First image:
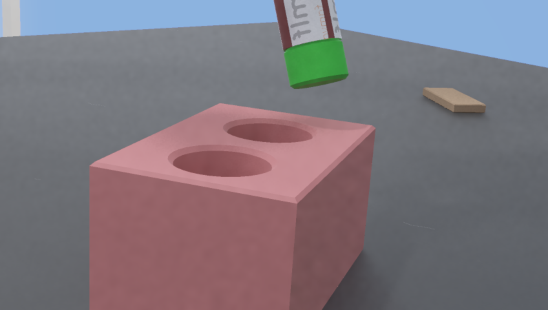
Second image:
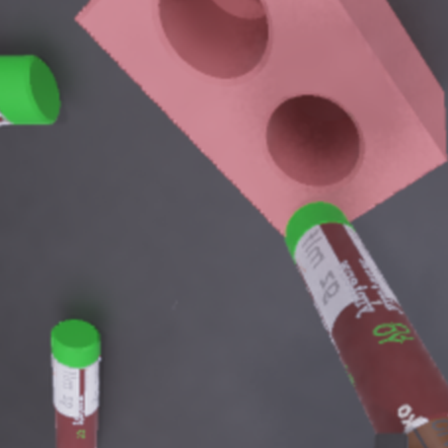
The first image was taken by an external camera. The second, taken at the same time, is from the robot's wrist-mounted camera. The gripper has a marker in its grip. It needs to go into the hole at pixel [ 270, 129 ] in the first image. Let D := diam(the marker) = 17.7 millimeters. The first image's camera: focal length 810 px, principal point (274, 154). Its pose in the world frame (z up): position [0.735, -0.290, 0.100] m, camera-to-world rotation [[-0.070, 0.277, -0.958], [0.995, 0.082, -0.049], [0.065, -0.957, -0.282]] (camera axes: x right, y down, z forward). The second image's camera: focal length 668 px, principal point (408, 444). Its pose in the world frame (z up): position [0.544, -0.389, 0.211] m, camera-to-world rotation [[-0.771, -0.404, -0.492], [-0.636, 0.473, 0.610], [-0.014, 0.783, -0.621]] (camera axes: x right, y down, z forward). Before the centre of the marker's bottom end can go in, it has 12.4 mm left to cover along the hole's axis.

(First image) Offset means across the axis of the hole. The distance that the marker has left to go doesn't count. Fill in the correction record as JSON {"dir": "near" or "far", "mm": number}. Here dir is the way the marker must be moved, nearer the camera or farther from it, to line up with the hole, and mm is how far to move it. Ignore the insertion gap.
{"dir": "near", "mm": 10.8}
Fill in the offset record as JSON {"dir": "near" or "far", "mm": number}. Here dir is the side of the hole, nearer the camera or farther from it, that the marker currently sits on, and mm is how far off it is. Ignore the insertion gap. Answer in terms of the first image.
{"dir": "far", "mm": 10.8}
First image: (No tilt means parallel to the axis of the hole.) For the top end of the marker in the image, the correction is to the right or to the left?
right
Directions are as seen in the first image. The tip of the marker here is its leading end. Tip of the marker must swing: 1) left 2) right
1
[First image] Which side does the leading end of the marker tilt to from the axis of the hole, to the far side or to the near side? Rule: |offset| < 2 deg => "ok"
near side
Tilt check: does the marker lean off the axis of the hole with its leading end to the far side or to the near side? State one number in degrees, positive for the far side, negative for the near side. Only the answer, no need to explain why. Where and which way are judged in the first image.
-16
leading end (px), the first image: (320, 83)
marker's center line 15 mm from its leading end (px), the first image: (310, 34)
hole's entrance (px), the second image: (312, 145)
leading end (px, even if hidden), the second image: (316, 230)
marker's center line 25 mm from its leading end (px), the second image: (343, 281)
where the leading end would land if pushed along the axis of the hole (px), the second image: (320, 205)
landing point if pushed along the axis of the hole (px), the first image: (316, 124)
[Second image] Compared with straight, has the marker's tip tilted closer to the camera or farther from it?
Farther from the camera.
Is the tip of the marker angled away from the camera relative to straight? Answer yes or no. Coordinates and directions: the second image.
yes
